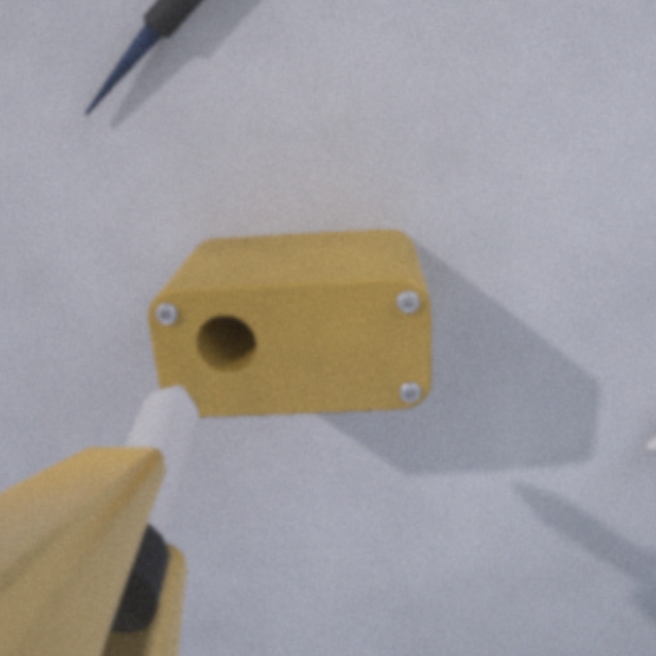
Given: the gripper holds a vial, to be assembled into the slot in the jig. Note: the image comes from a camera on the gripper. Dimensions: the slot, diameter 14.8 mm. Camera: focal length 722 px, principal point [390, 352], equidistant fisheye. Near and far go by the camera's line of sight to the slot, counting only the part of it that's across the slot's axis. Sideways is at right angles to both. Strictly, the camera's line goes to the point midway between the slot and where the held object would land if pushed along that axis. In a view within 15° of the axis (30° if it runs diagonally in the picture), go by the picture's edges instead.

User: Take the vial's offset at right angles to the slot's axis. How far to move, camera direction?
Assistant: 5 mm toward the camera.
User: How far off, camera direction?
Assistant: 5 mm too far from the camera.
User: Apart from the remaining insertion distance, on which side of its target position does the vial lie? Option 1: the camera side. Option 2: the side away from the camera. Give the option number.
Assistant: 2
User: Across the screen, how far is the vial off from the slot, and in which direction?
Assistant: 5 mm to the left
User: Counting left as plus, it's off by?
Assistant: 5 mm
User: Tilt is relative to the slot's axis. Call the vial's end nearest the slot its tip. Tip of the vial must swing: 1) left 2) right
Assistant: 2
